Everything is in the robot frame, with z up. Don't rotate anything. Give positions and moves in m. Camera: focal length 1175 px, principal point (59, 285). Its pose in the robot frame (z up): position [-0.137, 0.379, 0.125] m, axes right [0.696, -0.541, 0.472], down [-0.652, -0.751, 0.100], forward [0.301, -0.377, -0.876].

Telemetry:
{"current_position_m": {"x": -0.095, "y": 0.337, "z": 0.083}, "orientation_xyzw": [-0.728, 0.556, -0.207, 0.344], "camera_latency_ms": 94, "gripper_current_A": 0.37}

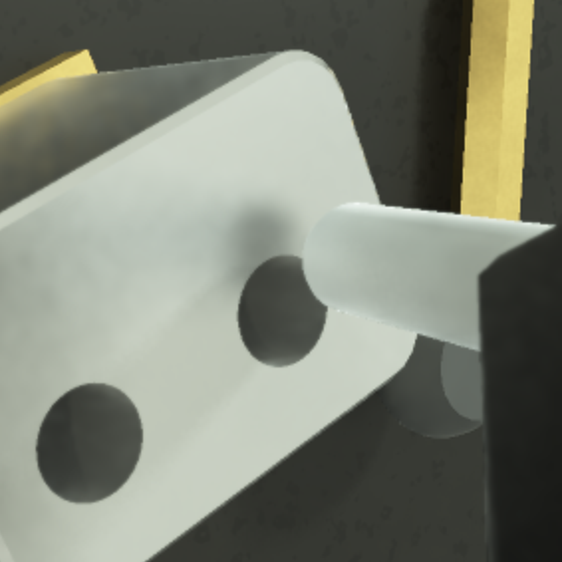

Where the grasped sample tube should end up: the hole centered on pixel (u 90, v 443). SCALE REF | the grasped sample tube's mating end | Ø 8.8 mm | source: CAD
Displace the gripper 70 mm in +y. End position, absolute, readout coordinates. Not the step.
{"x": -0.095, "y": 0.407, "z": 0.083}
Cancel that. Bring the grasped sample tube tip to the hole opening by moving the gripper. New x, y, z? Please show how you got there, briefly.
Now at {"x": -0.095, "y": 0.337, "z": 0.083}
Move by {"x": -0.025, "y": 0.002, "z": -0.005}
x: -0.095 - 0.025 = -0.120
y: 0.337 + 0.002 = 0.339
z: 0.083 - 0.005 = 0.078
Answer: {"x": -0.120, "y": 0.339, "z": 0.078}
